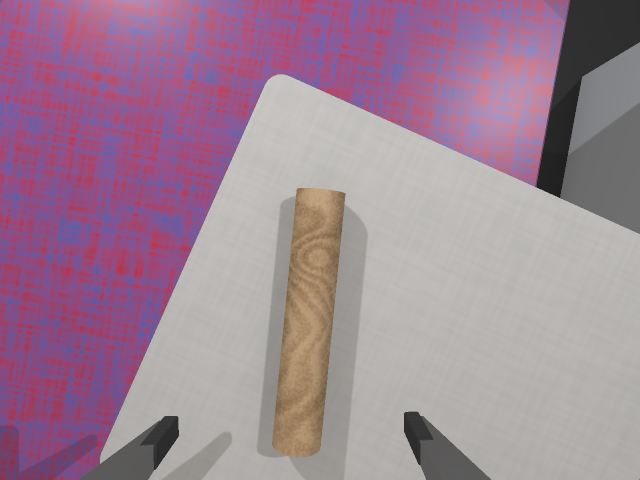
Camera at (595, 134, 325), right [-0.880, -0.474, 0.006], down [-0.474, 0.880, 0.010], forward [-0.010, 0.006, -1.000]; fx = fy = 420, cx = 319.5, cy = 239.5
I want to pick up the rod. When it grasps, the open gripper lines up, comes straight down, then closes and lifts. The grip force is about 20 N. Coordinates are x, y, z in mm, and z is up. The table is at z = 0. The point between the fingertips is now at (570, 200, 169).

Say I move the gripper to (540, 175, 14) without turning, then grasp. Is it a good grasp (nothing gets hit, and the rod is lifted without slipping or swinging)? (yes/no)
no
